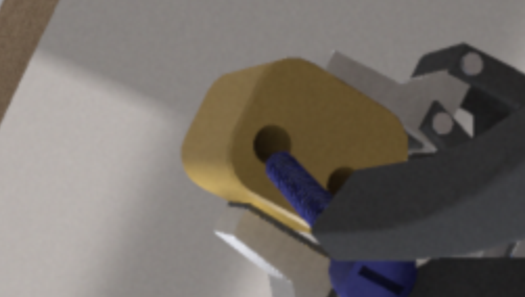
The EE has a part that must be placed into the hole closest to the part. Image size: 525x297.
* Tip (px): [280, 166]
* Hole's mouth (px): [272, 145]
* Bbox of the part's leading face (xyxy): [265, 151, 295, 181]
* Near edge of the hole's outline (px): [252, 144]
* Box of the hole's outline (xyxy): [253, 124, 291, 165]
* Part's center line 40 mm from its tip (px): [367, 264]
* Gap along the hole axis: 4 mm
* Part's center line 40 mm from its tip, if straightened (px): [385, 174]
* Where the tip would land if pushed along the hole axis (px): [272, 165]

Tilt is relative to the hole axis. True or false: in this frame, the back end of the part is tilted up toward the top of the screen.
False

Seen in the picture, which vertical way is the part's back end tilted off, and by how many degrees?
Down, 18°

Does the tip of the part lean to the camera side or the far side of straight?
It leans to the far side, by 2°.

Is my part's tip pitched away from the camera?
Yes.
